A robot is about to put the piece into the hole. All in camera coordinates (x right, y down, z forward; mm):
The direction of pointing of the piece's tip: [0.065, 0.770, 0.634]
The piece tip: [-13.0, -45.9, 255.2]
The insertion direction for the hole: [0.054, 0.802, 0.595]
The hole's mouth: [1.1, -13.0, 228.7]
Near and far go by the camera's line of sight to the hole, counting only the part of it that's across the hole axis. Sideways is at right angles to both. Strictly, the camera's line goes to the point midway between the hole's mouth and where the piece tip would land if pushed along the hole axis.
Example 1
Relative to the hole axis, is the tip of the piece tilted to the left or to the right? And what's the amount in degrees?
Right, 1°

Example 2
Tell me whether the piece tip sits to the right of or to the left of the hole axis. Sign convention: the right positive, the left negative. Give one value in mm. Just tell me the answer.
-11

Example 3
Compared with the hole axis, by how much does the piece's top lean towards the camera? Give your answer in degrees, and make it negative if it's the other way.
3

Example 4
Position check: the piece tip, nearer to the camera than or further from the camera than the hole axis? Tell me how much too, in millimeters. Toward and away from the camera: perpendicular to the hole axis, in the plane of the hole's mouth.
Further, 42 mm
